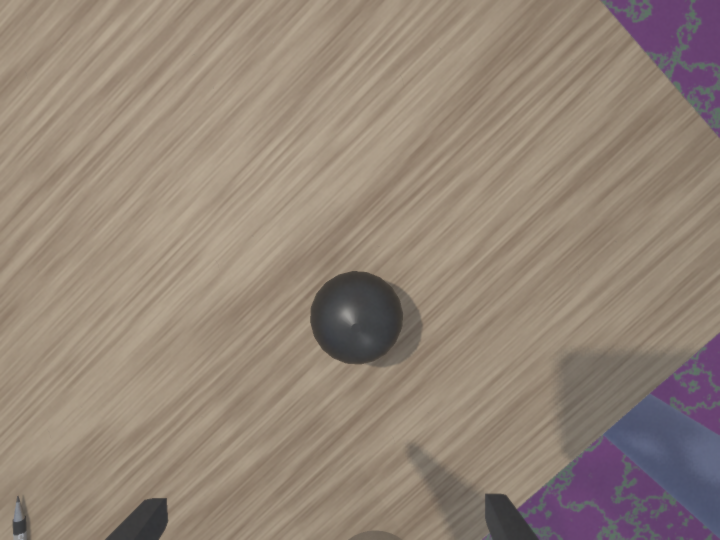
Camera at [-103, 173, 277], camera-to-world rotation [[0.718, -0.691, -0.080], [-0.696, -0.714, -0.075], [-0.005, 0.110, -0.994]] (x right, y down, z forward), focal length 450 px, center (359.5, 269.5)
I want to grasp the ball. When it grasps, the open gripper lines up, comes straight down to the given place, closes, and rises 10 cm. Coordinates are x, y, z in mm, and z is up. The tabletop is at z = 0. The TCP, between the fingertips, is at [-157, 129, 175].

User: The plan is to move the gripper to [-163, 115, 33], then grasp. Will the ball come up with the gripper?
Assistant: No.

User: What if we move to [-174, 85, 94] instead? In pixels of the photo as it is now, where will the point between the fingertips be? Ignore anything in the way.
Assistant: [386, 483]

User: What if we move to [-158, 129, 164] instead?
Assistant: [327, 483]
